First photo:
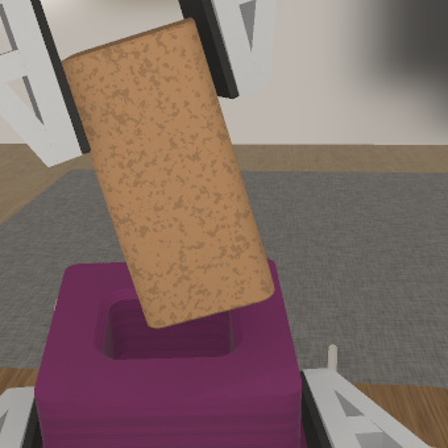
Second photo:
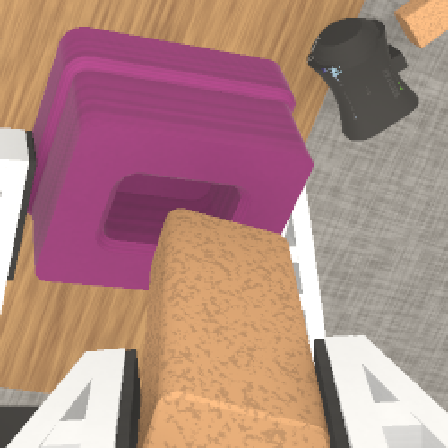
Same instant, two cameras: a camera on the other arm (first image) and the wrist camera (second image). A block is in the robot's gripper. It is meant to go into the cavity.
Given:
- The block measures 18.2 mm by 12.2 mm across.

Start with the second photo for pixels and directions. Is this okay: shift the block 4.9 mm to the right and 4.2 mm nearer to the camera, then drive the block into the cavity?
Not yet. That move goes the wrong way. Tilt the block's rear end 7° to the right and 18° further from the camera, pivoting on its tip. Shift the block 4.9 mm to the left and 4.2 mm nearer to the camera. Then guide it straight in.

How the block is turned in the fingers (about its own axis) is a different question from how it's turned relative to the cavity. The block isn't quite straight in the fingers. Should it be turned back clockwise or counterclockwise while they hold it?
It should be turned back counterclockwise, 20 degrees.

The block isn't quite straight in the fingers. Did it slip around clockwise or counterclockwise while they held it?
It slipped around clockwise, 20 degrees.

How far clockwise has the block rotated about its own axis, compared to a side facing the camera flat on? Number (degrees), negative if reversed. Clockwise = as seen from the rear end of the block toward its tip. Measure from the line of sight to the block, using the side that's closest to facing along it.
+20
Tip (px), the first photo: (210, 295)
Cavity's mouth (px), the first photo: (168, 319)
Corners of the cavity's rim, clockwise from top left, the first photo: (109, 293), (228, 289), (235, 349), (100, 353)
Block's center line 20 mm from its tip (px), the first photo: (168, 165)
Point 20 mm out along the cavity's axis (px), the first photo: (160, 203)
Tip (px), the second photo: (219, 257)
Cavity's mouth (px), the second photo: (174, 219)
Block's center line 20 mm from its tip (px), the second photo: (225, 346)
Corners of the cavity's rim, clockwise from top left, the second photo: (124, 177), (247, 193), (219, 257), (100, 244)
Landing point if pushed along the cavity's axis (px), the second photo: (211, 230)
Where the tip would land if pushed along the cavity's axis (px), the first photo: (211, 324)
